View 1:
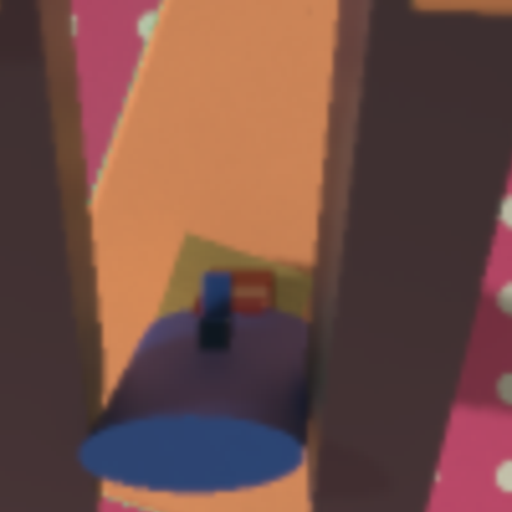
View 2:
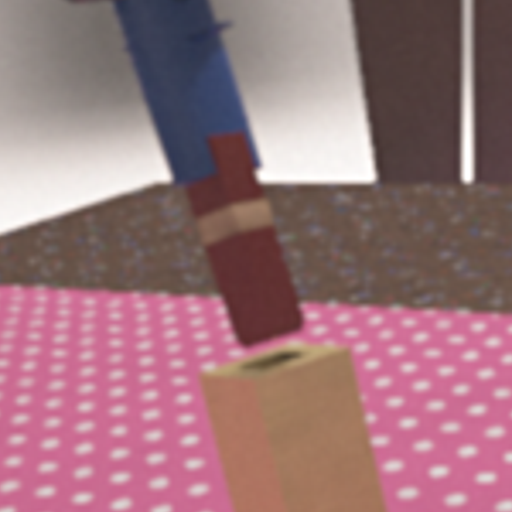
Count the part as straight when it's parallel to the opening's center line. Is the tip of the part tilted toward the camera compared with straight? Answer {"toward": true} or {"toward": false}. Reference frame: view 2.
{"toward": true}
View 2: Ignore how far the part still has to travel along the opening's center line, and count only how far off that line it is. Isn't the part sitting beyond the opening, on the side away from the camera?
No
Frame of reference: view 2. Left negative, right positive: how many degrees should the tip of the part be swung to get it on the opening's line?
-5°
